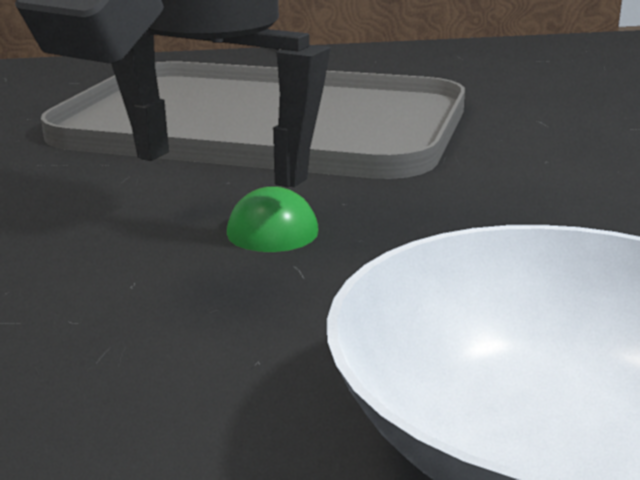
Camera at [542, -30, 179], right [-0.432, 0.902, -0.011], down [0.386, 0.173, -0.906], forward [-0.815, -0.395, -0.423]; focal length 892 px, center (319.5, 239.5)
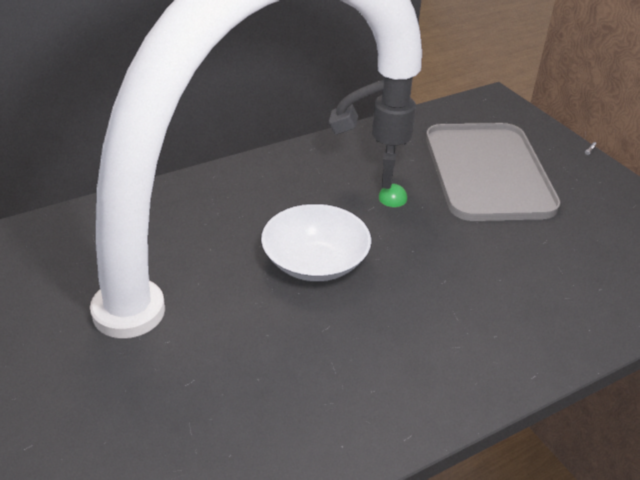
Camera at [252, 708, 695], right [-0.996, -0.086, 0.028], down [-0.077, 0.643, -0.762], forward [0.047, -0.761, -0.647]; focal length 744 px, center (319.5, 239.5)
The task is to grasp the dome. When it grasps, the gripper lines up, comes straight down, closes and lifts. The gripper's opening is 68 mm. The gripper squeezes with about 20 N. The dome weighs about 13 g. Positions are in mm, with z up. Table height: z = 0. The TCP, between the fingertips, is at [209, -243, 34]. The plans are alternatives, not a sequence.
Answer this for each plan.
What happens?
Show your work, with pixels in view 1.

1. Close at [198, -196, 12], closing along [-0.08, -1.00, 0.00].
Open fingertips: [259, 203] and [385, 230]
Their height above the table: 12 mm
Way in: a finger hits the dome at [254, 192].
Answer: A finger hits the dome on the way in.

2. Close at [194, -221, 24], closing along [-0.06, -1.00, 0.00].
Open fingertips: [218, 170] and [340, 194]
Their height above the table: 24 mm
Way in: clear.
Between the pads: nothing. They close 2 mm short of it.
Answer: The fingers miss it, and close on air.

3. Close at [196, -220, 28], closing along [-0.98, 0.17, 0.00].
Open fingertips: [227, 200] and [317, 157]
Their height above the table: 28 mm
Way in: clear.
Between the pads: nothing. They close 6 mm short of it.
Answer: The fingers miss it, and close on air.

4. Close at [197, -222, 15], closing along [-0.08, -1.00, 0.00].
Open fingertips: [215, 189] and [335, 215]
Their height above the table: 15 mm
Way in: clear.
The fingers overlap it by 7 mm from their tips.
They meet a corner or a slope.
That's too steep for friction to hold.
Answer: It slips out of the fingers as they lift.

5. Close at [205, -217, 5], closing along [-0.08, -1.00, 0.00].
Open fingertips: [215, 214] and [336, 243]
Their height above the table: 5 mm
Way in: clear.
The fingers overlap it by 17 mm from their tips.
Width at the pads: 42 mm
Once gripped, the pads press on it about 15° from head-on.
Weight: about 13 g
Center of mass: [272, 216], 6 mm horizontally from the middle of where it's gripped
The pads can hold that.
Answer: It's held firmly, and lifts cleanly.
